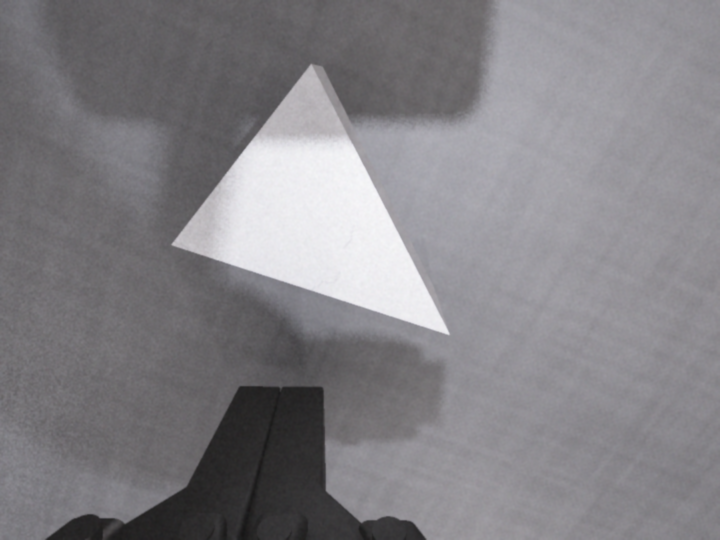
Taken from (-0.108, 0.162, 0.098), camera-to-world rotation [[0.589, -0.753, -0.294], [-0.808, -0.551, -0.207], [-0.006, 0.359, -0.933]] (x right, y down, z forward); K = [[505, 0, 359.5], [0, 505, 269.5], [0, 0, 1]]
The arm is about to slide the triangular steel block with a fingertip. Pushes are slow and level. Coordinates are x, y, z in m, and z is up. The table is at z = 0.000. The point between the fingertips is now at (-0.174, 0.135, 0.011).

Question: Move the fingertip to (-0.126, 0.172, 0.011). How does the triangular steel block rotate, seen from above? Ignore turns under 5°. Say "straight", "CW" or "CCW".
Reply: CW

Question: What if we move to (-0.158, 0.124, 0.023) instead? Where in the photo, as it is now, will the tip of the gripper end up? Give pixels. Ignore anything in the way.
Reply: (368, 444)

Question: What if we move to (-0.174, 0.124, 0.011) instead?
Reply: (327, 453)
